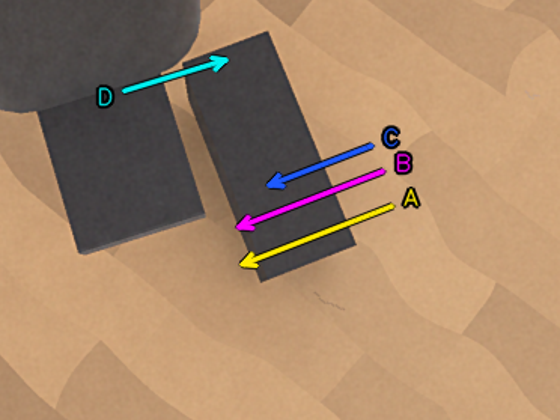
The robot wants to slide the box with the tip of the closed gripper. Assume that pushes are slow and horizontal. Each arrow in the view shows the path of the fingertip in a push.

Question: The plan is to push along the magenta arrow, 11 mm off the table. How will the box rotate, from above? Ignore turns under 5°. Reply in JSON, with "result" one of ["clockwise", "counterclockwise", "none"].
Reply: {"result": "clockwise"}
